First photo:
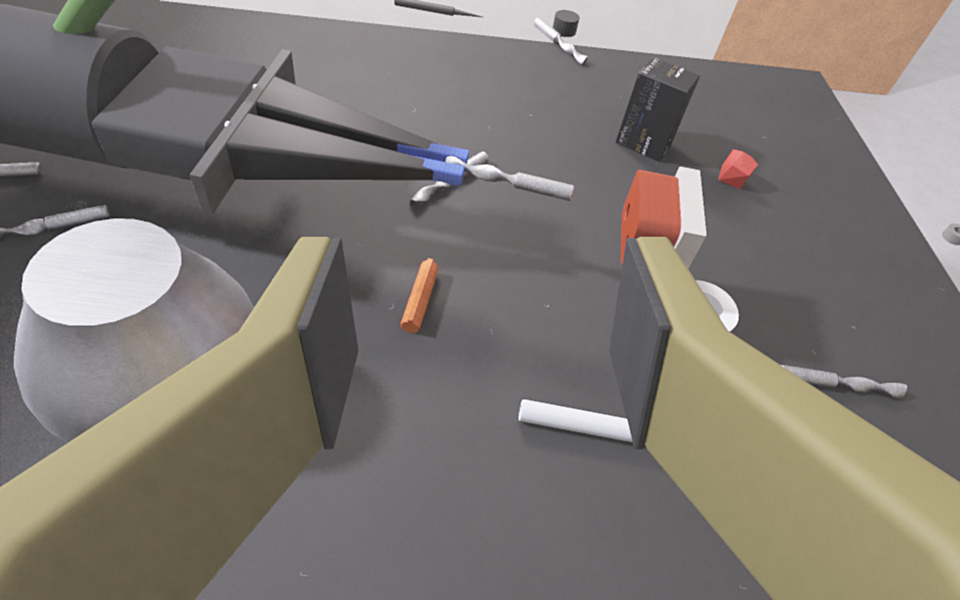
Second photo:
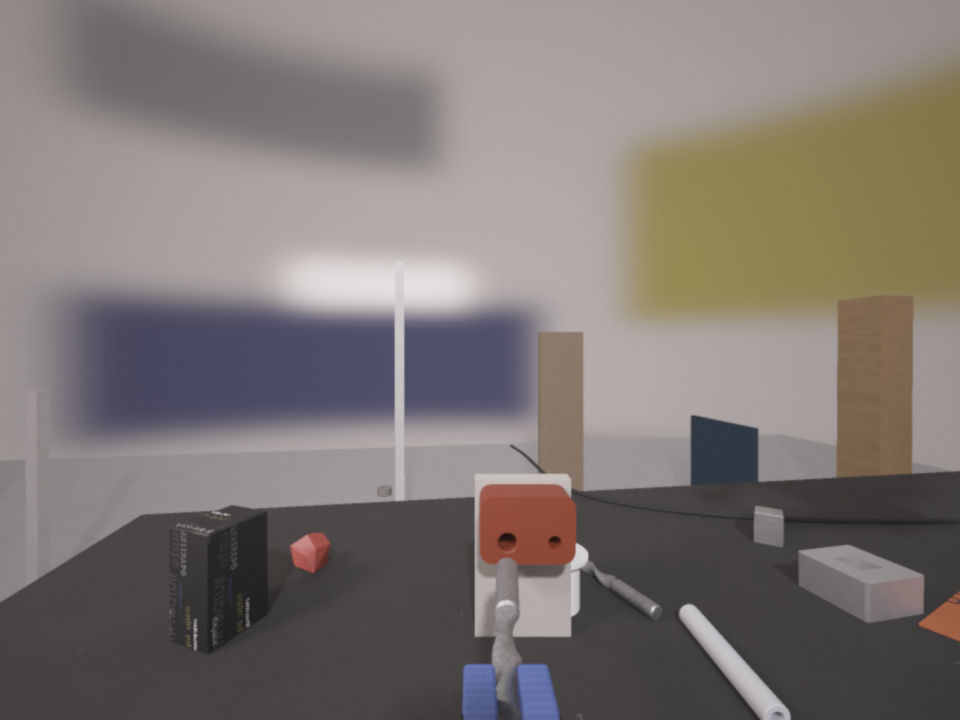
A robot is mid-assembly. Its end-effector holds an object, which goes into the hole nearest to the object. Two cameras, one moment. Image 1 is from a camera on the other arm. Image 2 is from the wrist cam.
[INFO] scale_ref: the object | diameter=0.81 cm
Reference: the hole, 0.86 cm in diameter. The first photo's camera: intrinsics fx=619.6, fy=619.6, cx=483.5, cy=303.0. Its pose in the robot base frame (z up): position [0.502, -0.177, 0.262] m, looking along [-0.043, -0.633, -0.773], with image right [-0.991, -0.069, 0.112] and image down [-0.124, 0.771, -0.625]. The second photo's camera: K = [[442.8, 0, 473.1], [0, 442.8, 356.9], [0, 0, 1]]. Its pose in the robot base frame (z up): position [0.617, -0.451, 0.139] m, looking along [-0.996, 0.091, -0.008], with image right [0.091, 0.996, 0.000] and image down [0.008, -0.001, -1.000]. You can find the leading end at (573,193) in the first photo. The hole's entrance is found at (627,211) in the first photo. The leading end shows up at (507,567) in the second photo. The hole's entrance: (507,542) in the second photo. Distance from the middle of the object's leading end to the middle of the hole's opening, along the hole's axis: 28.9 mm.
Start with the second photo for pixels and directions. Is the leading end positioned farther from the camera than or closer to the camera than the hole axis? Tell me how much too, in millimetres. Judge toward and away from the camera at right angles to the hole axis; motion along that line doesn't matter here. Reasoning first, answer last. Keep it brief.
The second photo: leading end at (507,567), hole at (507,542)
The first photo: leading end at (573,193), hole at (627,211)
Let g be the gap along the axis, d the offset away from the second photo's camera, and s the offset to the right in the second photo
s ≈ -1.8 mm
In the second photo it looks 8.5 mm out along the axis: 0.4 g + 0.92 d + 0.01 s = 8.5
In the first photo it looks 28.4 mm out along the axis: 0.98 g + 0.09 d - 0.15 s = 28.4
Solving: g = 29.0 mm, d = -3.4 mm
Answer: closer, 3.4 mm
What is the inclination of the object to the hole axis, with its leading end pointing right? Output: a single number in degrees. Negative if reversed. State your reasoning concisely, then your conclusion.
Leading end at (507,567)
50 mm back along its center line: (506,658)
If it were straight, that would be at (521,656)
The difference has a component of 14.5 px left
At about 3.72 px/mm, that's 14.5 / 3.72 = 3.9 mm
Its rear end leans asin(3.9 / 50) = 4° that way, so its leading end points right
Answer: 4
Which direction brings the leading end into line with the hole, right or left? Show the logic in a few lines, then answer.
Leading end at (507,567), hole at (507,542)
Gap along the axis ≈ 28.9 mm
Pushed straight in, it lands at (502,536)
Its miss has a component of 4.1 px left
Scale that way ≈ 2.24 px/mm
Offset = 4.1 / 2.24 = 1.8 mm
Answer: right
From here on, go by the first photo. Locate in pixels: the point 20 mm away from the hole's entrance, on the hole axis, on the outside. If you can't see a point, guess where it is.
(588,204)
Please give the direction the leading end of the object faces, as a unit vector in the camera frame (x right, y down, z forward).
[0.97, 0.25, -0.07]
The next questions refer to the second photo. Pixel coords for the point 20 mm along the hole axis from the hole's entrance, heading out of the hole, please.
(511,563)
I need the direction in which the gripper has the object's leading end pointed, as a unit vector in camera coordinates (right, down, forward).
[0.08, -0.02, 1.00]
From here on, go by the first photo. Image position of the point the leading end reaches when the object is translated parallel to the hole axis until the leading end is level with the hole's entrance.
(628,204)
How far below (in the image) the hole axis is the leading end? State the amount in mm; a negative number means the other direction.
-3.8
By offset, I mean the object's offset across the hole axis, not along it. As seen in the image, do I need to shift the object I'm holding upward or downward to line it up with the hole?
downward
